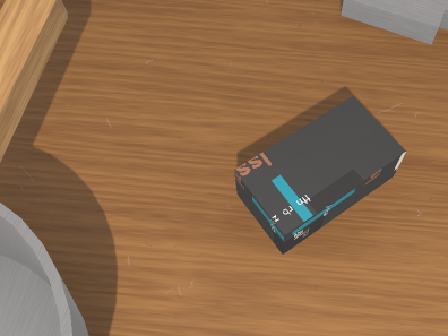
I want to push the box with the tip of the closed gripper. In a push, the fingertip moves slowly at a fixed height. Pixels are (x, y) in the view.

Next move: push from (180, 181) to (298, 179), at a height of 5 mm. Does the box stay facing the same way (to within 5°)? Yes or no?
No
